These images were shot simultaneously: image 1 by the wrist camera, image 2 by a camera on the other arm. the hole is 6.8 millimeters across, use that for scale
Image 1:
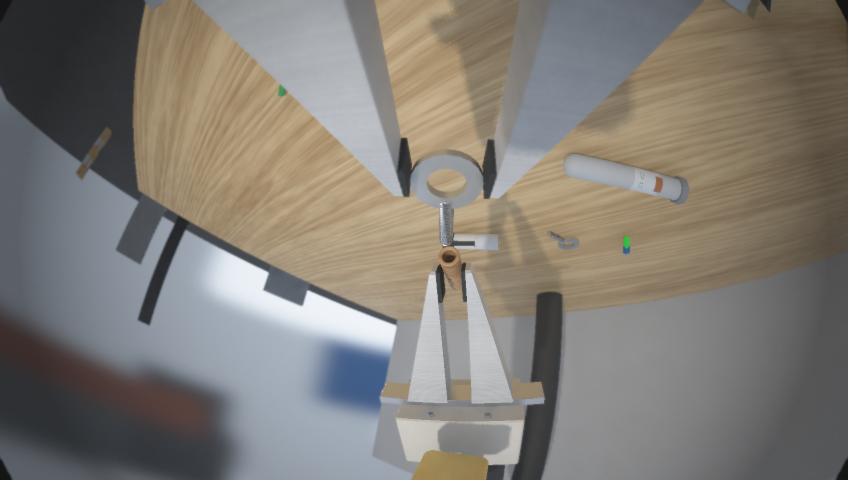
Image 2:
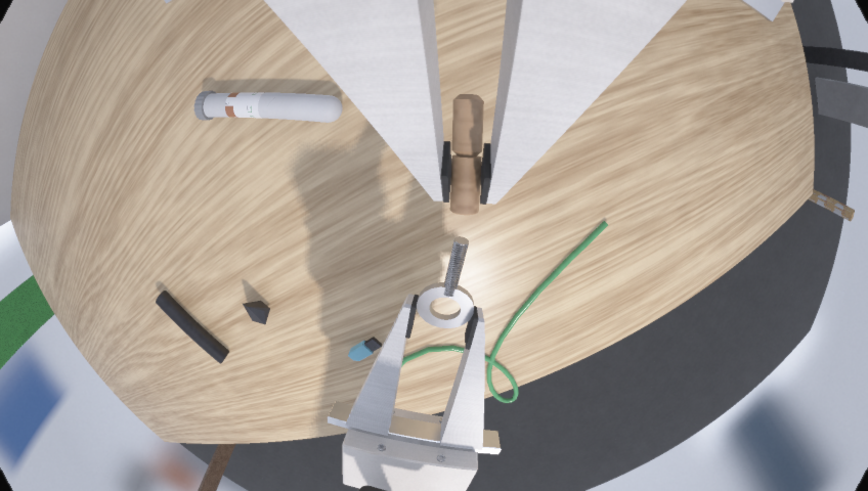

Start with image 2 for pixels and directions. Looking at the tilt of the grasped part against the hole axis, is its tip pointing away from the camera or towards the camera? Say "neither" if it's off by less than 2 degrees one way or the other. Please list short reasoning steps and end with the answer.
Tip at (461, 240)
30 mm back along its center line: (447, 297)
If it were straight, that would be at (457, 305)
The difference has a component of 6.4 px away from the camera
At about 1.26 px/mm, that's 6.4 / 1.26 = 5.1 mm
Its back end leans asin(5.1 / 30) = 10° that way, so its tip points towards the camera
Answer: towards

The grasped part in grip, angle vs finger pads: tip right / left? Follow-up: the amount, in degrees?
0 degrees

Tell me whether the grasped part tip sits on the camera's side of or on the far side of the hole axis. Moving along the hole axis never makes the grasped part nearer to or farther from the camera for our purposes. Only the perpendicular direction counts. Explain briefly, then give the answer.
Image 2: tip at (461, 240), hole at (464, 211)
Image 1: tip at (445, 240), hole at (448, 255)
Let g be the gap along the axis, d the offset away from image 2's camera, and s the offset to the right in image 2
s ≈ -0.4 mm
In image 2 it looks 11.1 mm out along the axis: 0.96 g - 0.27 d = 11.1
In image 1 it looks 6.7 mm out along the axis: 0.42 g + 0.86 d + 0.27 s = 6.7
Solving: g = 12.1 mm, d = 2.0 mm
Answer: far side

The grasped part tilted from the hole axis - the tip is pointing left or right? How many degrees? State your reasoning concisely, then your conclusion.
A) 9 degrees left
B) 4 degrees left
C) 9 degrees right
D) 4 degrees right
Tip at (461, 240)
30 mm back along its center line: (447, 297)
If it were straight, that would be at (457, 305)
The difference has a component of 10.8 px left
At about 2.31 px/mm, that's 10.8 / 2.31 = 4.7 mm
Its back end leans asin(4.7 / 30) = 9° that way, so its tip points right
Answer: C
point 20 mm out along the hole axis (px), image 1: (442, 236)
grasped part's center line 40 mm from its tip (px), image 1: (446, 171)
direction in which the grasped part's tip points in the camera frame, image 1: [0.05, 0.60, 0.80]
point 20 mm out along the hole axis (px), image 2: (461, 261)
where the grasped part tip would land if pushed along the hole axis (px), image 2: (463, 209)
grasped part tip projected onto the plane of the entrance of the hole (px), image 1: (449, 251)

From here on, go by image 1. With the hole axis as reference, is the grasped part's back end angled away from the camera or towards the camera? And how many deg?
away, 7 degrees

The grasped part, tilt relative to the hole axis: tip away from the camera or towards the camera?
towards
